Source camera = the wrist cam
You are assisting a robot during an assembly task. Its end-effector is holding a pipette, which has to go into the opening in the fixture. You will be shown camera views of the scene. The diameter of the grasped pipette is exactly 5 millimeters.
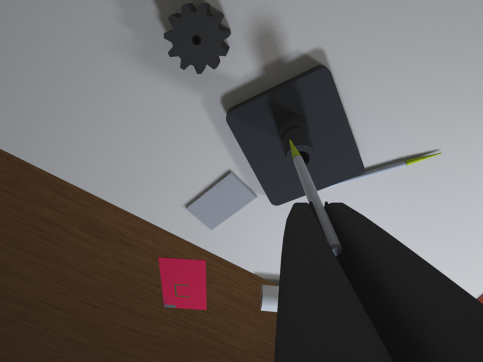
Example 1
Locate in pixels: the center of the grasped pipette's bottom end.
(290, 140)

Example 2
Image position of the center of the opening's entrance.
(301, 158)

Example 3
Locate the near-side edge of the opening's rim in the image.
(299, 151)

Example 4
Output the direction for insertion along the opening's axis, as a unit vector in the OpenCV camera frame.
[0.04, -0.51, 0.86]

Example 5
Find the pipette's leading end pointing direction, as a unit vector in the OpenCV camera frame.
[0.00, -0.45, 0.89]

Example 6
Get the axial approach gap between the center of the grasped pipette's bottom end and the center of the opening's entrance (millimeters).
10 mm

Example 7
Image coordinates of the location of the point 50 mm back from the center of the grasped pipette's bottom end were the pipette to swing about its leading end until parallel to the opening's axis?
(298, 180)

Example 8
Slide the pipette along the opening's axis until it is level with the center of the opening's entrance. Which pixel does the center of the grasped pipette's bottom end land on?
(288, 134)

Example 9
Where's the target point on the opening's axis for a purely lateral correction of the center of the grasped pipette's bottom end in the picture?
(302, 165)

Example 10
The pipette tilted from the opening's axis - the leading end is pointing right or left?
Left

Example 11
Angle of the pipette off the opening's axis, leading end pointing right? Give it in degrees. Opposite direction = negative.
-3.5

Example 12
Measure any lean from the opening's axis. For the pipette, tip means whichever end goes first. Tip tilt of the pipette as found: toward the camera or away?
As found, the tip is tilted 2.8° away from the camera.

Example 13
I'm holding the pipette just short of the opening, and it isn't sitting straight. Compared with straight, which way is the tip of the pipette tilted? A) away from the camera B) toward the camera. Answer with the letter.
A

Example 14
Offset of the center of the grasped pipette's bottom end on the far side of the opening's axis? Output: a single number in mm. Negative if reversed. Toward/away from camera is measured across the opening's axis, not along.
-20

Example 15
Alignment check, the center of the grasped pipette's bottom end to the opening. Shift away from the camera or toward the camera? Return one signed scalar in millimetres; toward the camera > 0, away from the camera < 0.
-20
